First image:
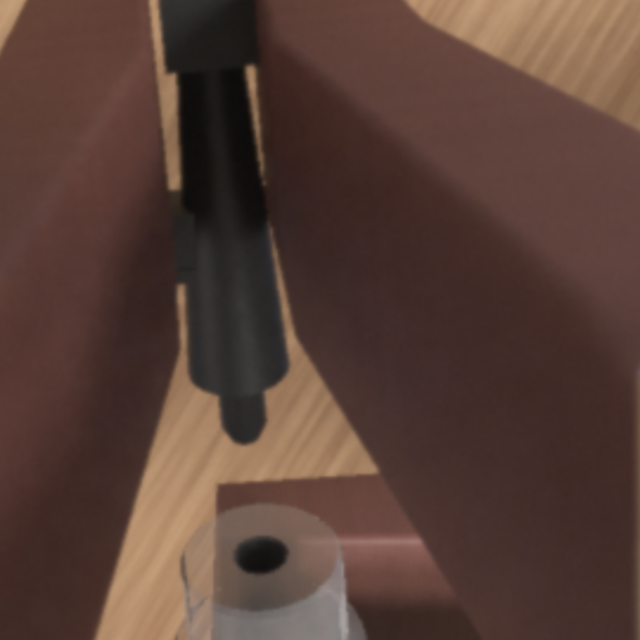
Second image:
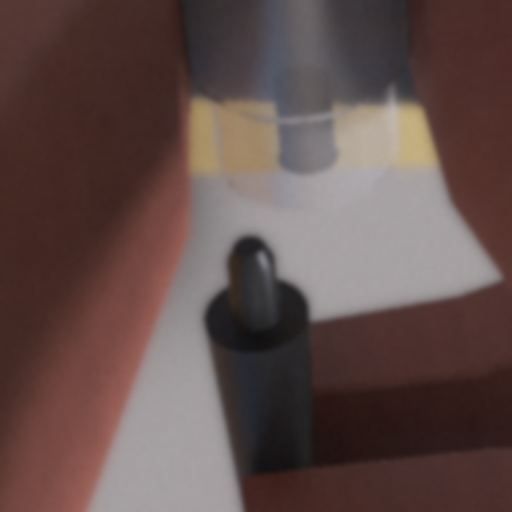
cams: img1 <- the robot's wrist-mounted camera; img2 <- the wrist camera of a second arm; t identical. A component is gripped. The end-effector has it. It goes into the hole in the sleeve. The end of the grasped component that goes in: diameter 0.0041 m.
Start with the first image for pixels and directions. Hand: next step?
Move the component 5.3 mm toward the camera. Then push it straight in.
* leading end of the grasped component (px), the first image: x=245, y=435
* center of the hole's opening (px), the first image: x=260, y=554
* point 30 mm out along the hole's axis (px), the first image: x=231, y=235
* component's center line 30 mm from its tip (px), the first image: x=215, y=115
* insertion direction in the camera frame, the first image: [0.09, 0.95, 0.29]
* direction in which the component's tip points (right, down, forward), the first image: [0.09, 0.95, 0.29]
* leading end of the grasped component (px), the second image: x=248, y=245
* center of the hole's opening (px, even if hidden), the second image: x=308, y=155
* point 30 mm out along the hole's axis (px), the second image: x=334, y=448
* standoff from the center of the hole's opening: 8.0 mm
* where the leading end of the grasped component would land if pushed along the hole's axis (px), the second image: x=239, y=161
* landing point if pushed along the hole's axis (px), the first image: x=252, y=513
